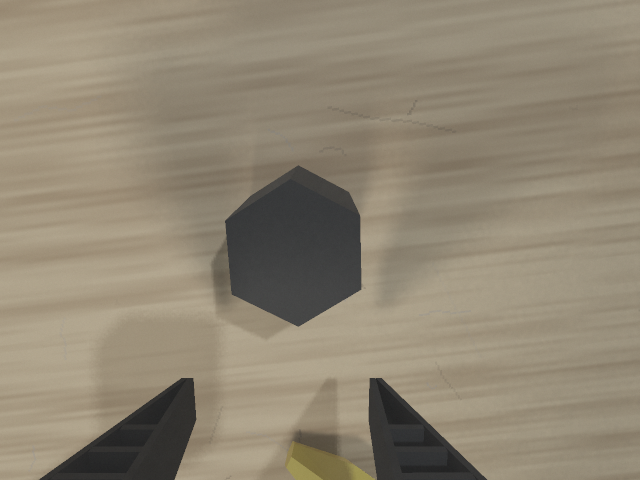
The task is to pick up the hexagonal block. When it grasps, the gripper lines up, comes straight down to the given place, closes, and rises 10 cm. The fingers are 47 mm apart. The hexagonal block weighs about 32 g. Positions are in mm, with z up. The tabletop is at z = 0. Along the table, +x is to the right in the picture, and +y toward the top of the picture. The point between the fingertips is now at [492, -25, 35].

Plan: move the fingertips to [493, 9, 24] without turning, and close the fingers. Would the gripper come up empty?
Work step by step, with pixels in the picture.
Open fingertips: [203, 266] and [373, 266]
Their height above the table: 24 mm
Way in: clear.
The fingers overlap it by 17 mm from their tips.
Width at the pads: 31 mm
Once gripped, the pads press on it head-on.
Weight: about 32 g
Center of mass: [298, 236], 8 mm horizontally from the middle of where it's gripped
The pads can hold that.
Answer: No
